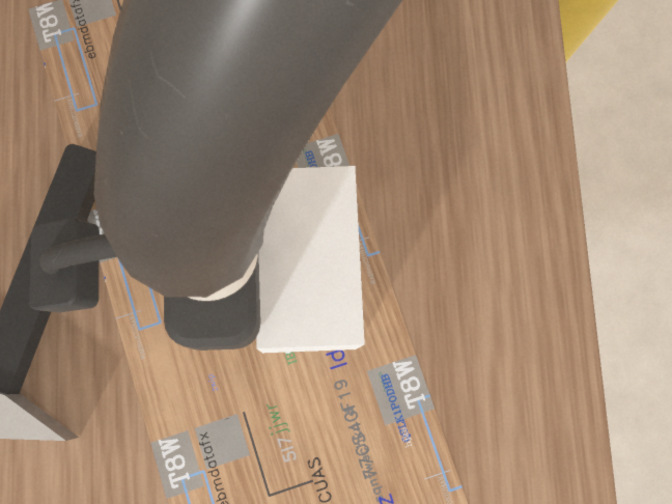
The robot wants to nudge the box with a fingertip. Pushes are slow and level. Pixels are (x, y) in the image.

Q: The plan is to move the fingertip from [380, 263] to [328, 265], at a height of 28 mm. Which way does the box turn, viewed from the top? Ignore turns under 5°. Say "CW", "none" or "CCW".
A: none
